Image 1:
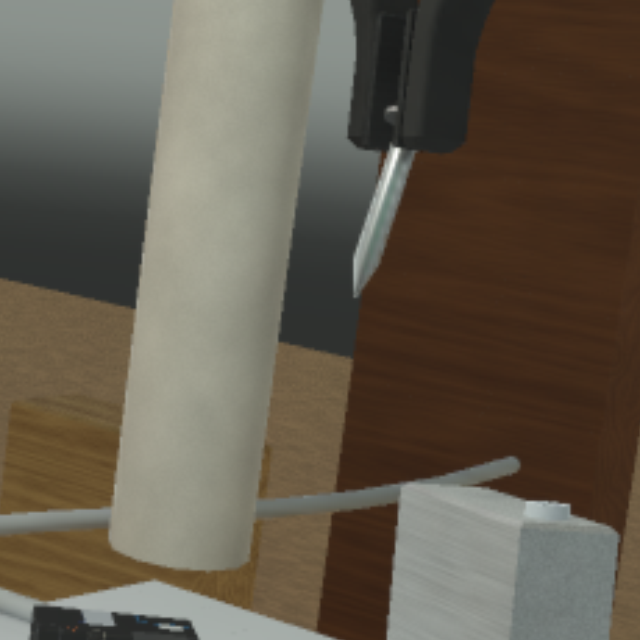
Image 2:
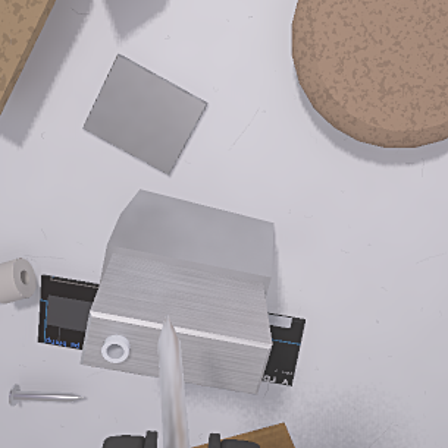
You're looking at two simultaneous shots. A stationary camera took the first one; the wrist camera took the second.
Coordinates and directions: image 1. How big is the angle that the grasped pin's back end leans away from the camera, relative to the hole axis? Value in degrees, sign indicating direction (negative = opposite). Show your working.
If it were straight, the grasped pin would be seen about 89° from end-on
It's seen about 106° from end-on
Its back end leans 106 - 89 = 17° further from the camera, so its tip points nearer to the camera
Answer: 17
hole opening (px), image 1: (548, 503)
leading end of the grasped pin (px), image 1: (354, 297)
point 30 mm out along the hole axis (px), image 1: (564, 333)
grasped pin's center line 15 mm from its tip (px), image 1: (379, 220)
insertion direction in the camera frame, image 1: [-0.08, 1.00, 0.04]
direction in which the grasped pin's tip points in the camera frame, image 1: [-0.34, 0.92, -0.21]
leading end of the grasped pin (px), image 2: (167, 316)
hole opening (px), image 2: (115, 351)
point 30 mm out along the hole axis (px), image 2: (93, 429)
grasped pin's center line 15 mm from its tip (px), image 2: (171, 378)
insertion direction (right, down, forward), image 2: [-0.05, -0.30, 0.95]
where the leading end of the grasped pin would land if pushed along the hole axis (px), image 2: (177, 248)
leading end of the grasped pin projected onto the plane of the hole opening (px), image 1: (337, 483)
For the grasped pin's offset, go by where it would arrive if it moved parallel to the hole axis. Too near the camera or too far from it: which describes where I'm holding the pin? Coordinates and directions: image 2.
Too near the camera.
